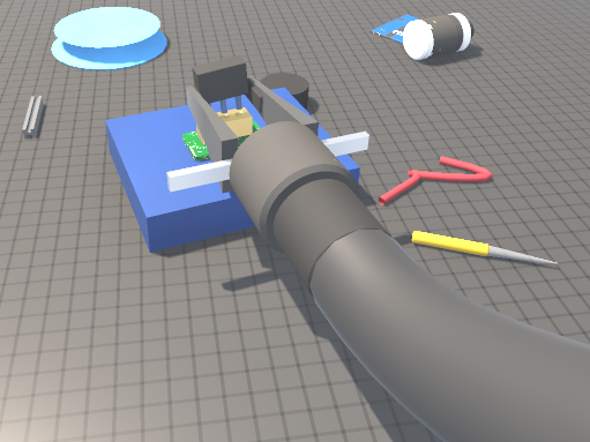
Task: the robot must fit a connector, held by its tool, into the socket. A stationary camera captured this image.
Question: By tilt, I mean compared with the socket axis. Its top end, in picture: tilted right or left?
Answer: left
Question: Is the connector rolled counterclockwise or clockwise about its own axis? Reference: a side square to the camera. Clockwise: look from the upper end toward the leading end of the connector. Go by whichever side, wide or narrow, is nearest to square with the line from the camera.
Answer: Counterclockwise
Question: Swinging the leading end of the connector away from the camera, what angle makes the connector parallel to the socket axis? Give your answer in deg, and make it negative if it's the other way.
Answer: -3
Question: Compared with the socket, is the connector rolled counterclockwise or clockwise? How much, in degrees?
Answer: 1 degree clockwise
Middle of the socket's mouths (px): [224, 116]
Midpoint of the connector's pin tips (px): [224, 112]
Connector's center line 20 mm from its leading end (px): [221, 89]
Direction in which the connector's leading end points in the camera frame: [0.07, 0.80, 0.59]
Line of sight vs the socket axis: 60 degrees
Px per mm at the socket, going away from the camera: 0.7
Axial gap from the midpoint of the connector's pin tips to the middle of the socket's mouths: 3.9 mm
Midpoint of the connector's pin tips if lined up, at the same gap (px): [223, 112]
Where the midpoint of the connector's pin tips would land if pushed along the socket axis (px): [224, 116]
